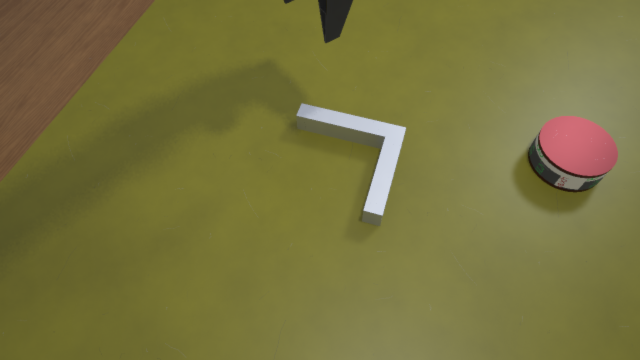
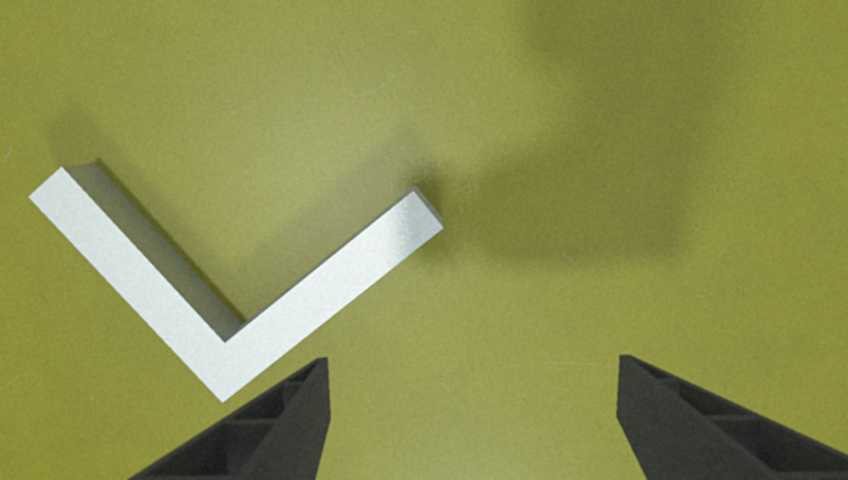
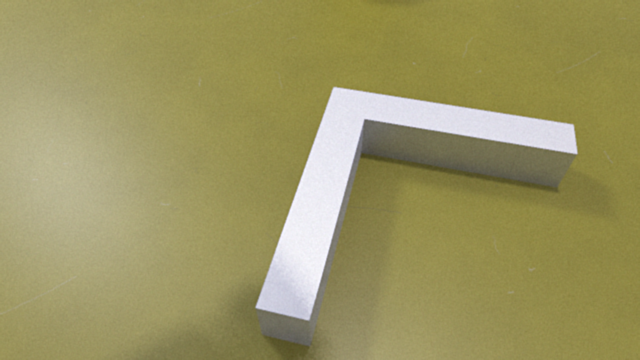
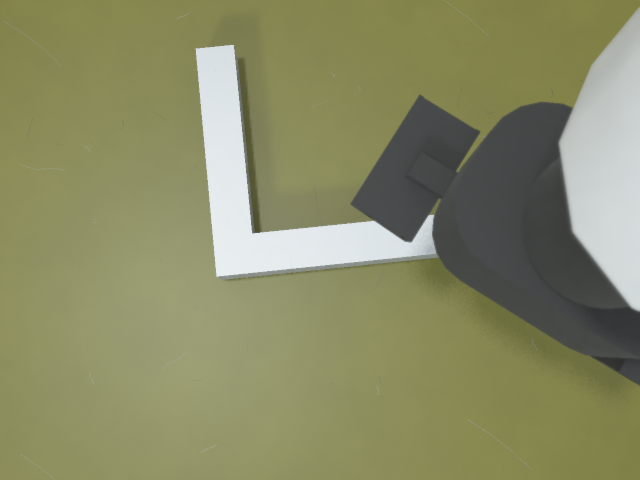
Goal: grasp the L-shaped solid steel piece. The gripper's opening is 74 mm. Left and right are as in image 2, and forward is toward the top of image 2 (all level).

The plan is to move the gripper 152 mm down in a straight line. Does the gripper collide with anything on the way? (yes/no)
yes
